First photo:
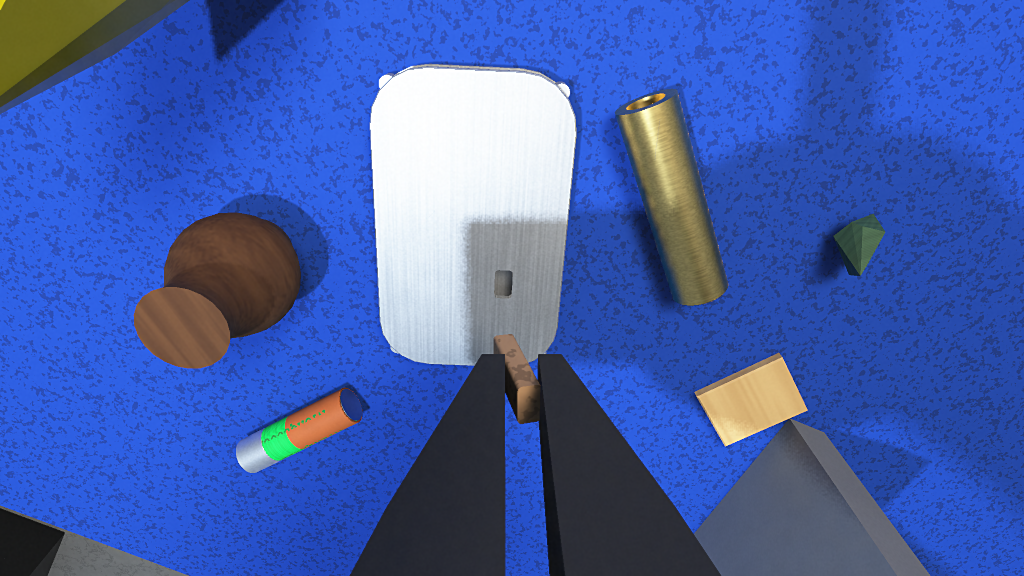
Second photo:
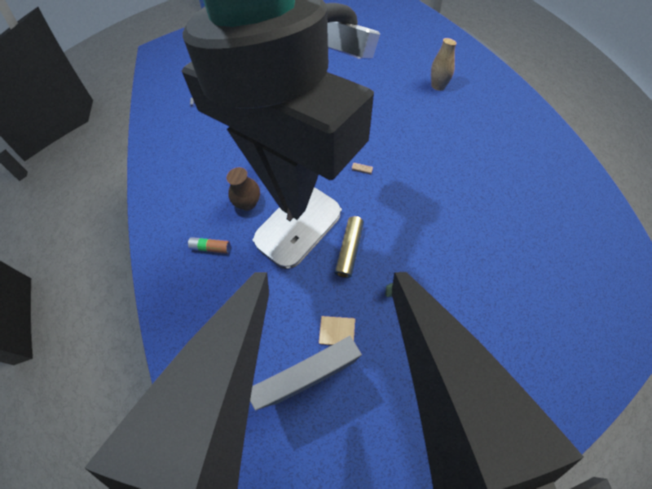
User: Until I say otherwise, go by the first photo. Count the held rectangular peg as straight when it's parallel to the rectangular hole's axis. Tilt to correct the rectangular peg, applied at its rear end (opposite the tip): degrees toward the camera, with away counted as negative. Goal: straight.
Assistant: -2.8°
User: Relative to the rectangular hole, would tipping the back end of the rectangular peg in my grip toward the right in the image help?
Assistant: No
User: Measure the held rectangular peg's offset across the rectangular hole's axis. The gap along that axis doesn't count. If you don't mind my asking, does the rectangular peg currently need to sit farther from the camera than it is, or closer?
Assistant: farther
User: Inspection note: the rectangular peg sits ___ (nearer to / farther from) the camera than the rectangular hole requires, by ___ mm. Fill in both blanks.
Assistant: Nearer to, 2 mm
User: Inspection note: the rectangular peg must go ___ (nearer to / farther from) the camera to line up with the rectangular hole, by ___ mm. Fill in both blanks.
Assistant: Farther from, 2 mm
